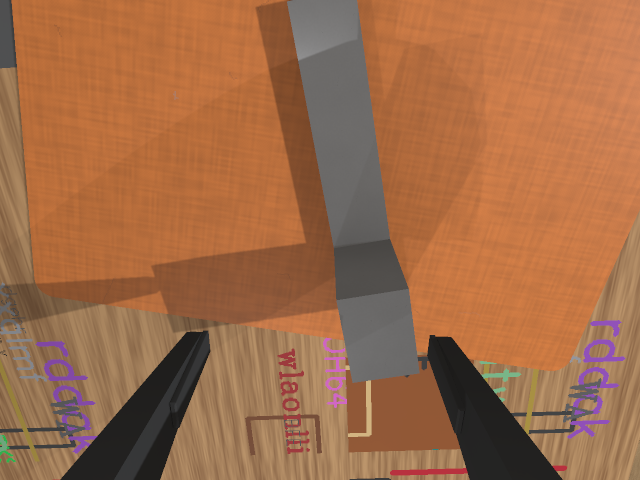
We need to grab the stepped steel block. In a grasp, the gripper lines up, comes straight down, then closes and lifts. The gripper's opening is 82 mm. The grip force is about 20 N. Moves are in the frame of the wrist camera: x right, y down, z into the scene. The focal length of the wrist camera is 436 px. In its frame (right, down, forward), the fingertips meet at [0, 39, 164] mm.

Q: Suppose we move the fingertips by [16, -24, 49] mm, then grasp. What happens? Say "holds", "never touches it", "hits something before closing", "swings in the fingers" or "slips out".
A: holds

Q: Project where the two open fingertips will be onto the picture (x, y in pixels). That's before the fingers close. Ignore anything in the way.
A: [267, 269] and [435, 272]

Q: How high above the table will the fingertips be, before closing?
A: 36 mm

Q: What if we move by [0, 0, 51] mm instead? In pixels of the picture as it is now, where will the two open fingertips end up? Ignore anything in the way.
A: [236, 316] and [402, 319]

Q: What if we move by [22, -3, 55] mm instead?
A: [281, 309] and [445, 312]
